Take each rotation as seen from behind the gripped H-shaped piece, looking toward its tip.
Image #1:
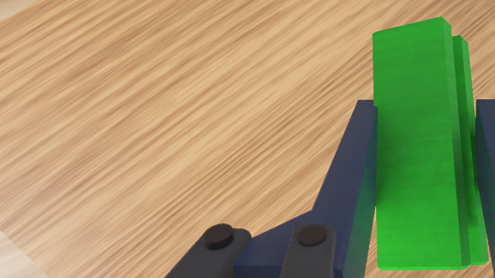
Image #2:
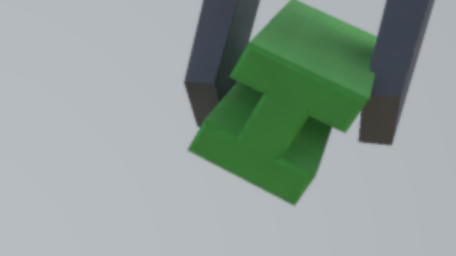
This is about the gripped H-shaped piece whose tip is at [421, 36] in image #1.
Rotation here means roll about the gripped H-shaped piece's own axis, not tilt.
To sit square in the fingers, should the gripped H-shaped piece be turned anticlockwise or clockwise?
Clockwise
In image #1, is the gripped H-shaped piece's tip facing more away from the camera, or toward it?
Away
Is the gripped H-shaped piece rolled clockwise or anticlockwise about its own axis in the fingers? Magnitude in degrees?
Anticlockwise, 23°
